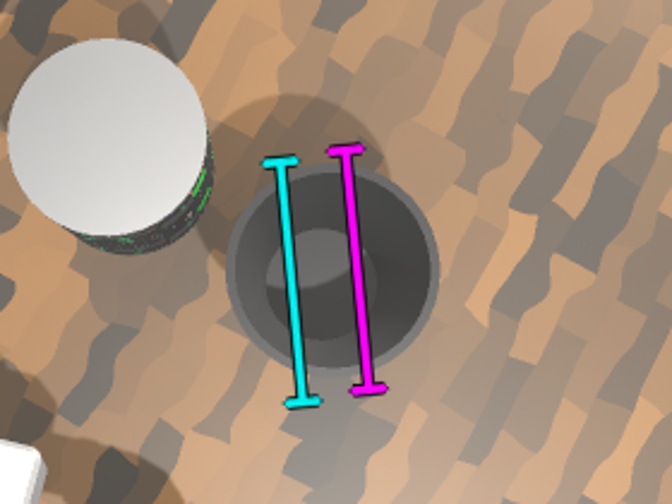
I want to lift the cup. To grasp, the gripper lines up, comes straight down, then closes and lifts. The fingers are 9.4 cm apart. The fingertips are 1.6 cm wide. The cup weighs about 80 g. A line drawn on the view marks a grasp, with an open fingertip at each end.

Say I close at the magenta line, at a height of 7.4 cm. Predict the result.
It's held firmly, and lifts cleanly.
